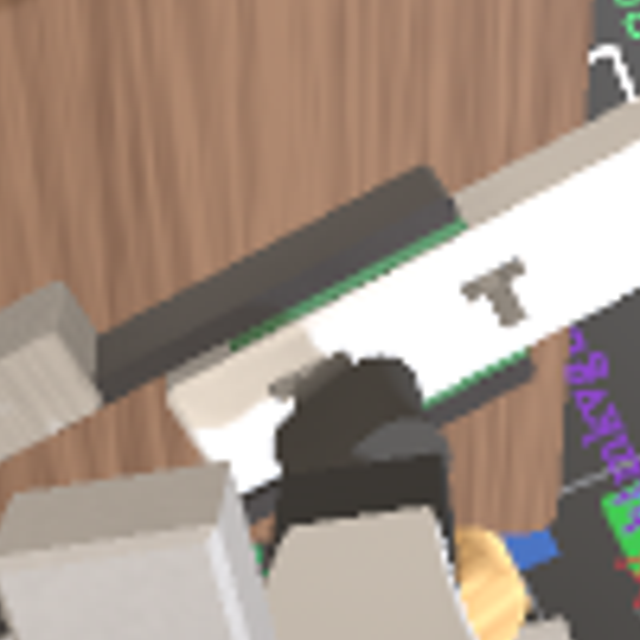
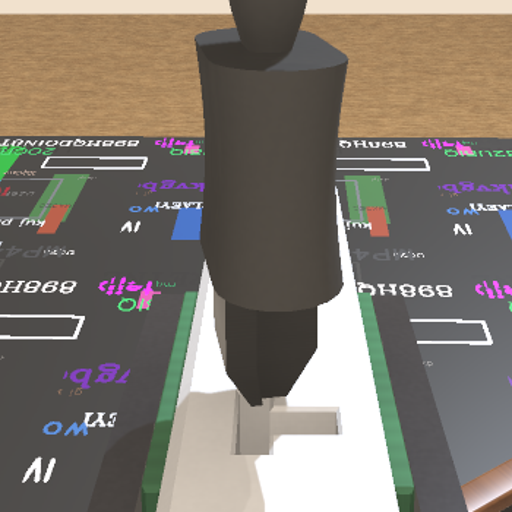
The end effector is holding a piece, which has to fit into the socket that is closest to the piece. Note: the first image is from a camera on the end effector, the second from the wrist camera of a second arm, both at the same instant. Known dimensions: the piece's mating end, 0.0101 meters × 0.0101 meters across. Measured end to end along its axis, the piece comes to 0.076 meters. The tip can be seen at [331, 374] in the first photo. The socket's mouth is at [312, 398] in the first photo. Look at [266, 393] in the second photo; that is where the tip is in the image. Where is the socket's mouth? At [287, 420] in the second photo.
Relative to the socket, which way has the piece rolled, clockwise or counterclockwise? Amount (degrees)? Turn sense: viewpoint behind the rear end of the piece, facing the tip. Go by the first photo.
11° counterclockwise
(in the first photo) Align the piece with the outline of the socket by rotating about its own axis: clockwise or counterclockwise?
Clockwise
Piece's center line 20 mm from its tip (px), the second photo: [266, 220]
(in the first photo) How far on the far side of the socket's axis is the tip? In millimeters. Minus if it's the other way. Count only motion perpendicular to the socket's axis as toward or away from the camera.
-3
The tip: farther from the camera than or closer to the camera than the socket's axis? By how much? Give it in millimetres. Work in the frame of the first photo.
3 mm closer
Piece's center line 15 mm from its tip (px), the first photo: [344, 415]
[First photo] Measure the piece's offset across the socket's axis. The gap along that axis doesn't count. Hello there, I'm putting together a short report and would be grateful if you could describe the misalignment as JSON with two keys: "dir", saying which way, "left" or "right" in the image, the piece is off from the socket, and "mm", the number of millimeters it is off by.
{"dir": "right", "mm": 4}
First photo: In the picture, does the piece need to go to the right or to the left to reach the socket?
It needs to go to the left.
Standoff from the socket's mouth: 0 mm
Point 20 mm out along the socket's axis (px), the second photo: [288, 240]
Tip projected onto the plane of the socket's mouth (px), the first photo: [331, 374]
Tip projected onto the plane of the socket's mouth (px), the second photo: [266, 395]
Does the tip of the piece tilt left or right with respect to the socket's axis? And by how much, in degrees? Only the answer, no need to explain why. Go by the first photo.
1° left
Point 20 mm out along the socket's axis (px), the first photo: [327, 456]
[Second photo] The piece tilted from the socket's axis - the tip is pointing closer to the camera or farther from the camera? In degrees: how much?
1° closer
